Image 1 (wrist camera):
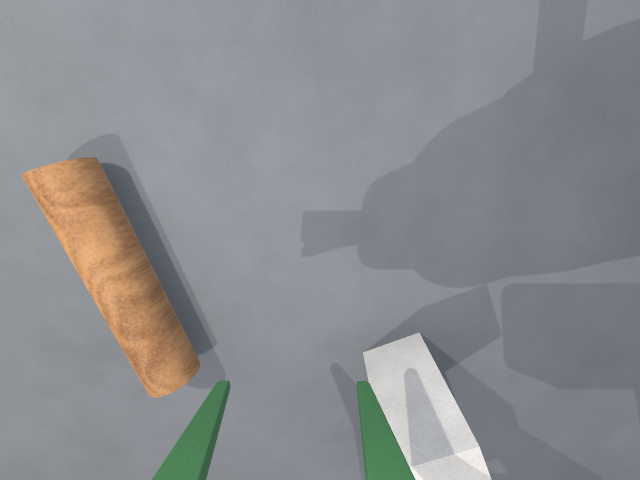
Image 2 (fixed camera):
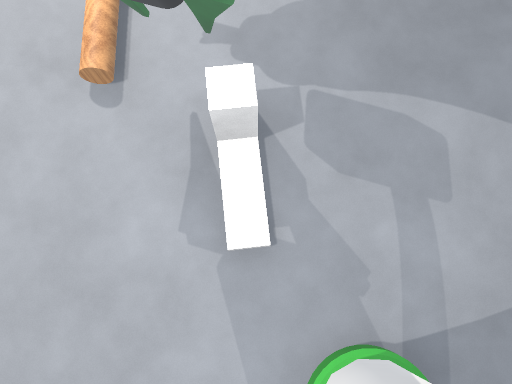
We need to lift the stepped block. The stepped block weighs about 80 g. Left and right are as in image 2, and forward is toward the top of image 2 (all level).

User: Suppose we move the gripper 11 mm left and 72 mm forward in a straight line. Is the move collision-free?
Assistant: Yes
